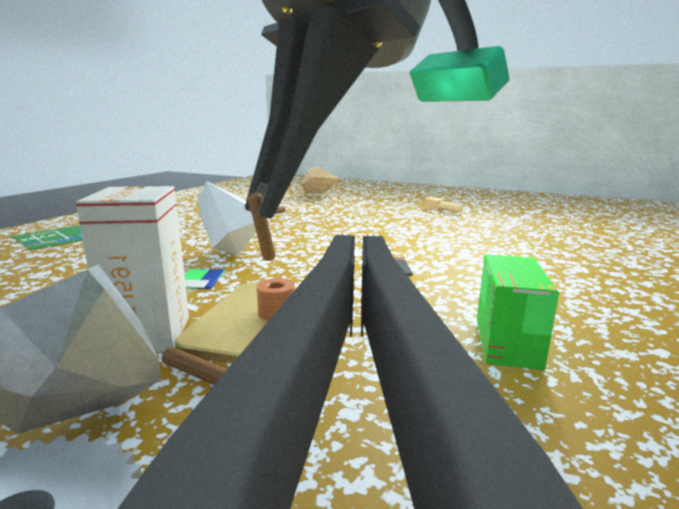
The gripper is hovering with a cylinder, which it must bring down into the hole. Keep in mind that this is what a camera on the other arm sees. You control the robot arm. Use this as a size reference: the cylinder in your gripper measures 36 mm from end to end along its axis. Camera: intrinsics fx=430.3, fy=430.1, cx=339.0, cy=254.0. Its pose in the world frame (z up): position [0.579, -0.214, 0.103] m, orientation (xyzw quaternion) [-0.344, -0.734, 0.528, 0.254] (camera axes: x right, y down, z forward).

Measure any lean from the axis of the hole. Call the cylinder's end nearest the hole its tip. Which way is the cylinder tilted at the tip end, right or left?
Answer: Right

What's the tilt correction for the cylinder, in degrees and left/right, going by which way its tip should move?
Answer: 10° left

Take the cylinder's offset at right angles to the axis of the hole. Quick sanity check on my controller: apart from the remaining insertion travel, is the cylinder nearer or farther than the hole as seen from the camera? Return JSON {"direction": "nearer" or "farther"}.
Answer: {"direction": "farther"}

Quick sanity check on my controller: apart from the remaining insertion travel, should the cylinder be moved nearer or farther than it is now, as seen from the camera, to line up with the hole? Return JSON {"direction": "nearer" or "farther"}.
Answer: {"direction": "nearer"}

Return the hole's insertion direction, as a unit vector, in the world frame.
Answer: [0.00, 0.00, -1.00]

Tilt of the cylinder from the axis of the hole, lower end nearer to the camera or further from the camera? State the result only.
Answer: Further

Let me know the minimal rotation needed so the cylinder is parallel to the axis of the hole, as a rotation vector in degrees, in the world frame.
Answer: [-2, -11, 0]

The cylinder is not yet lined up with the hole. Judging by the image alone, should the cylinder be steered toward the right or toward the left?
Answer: Toward the right

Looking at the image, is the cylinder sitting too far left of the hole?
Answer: Yes
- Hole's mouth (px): [275, 284]
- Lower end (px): [269, 259]
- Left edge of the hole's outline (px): [267, 285]
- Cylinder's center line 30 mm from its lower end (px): [256, 205]
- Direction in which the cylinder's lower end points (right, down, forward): [0.15, 0.89, 0.42]
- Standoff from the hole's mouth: 6 mm
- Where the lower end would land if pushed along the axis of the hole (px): [270, 269]
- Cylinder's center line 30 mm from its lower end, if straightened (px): [267, 202]
